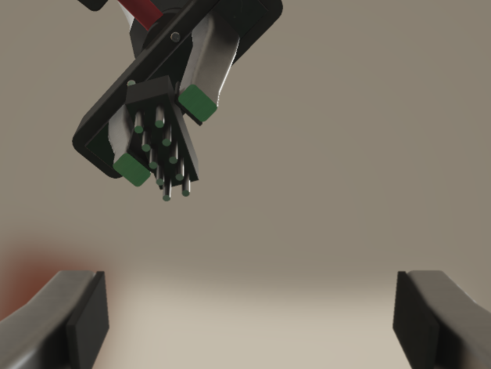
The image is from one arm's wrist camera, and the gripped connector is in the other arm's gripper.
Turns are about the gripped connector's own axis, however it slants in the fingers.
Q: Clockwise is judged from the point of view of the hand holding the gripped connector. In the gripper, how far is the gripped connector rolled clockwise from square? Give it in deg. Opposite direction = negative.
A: -29.8
